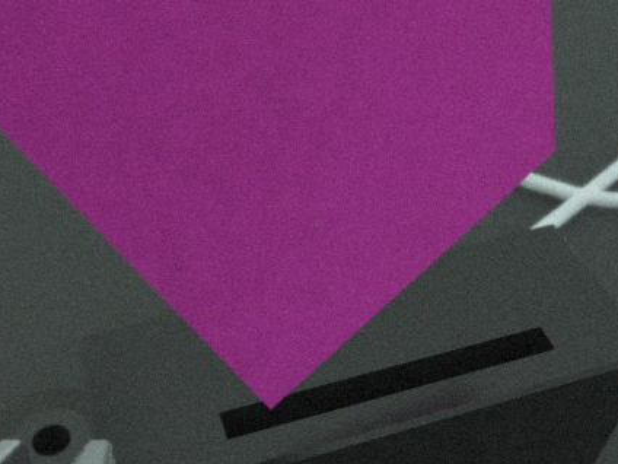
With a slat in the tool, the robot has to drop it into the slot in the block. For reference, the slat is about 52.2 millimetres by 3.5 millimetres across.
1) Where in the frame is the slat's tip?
(405, 273)

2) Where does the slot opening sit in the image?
(392, 380)

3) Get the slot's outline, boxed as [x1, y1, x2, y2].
[218, 326, 555, 439]

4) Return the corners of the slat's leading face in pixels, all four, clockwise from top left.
(256, 393), (536, 140), (555, 152), (271, 410)

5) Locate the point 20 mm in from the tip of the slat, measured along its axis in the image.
(369, 176)

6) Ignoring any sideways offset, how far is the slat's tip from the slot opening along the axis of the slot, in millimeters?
18.4 mm

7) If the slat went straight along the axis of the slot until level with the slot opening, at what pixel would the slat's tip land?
(394, 359)

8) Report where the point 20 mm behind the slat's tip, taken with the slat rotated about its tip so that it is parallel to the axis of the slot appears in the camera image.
(422, 143)

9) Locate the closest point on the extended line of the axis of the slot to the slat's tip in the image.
(403, 294)

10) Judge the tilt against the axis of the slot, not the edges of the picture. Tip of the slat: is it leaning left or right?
Right.

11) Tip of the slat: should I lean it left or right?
Left.

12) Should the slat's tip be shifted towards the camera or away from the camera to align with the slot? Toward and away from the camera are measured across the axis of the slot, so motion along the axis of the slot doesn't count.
Towards

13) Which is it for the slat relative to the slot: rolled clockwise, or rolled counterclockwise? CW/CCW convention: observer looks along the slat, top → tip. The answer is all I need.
Counterclockwise

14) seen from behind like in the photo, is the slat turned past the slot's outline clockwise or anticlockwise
anticlockwise

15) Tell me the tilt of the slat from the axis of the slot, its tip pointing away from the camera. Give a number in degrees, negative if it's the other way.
15

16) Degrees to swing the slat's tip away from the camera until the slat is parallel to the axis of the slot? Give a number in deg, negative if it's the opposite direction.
-15

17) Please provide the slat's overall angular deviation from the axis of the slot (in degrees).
21
